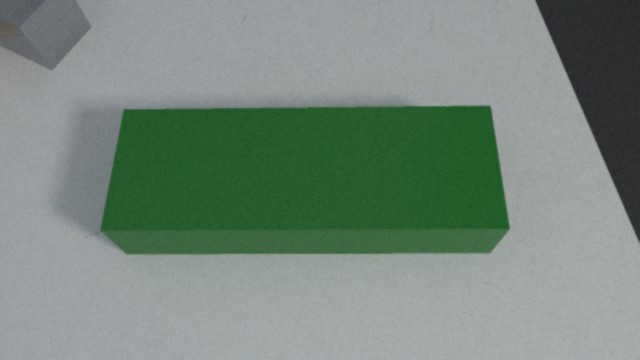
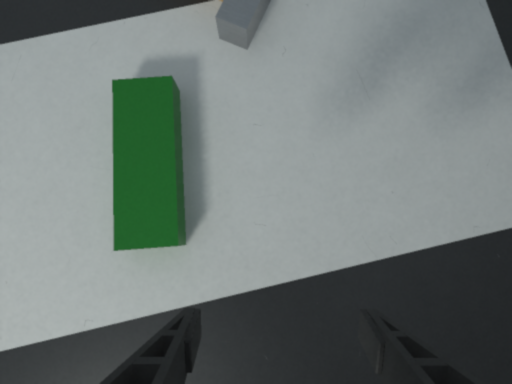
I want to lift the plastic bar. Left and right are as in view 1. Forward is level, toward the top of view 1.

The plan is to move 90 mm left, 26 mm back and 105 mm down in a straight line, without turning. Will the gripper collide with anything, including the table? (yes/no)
yes
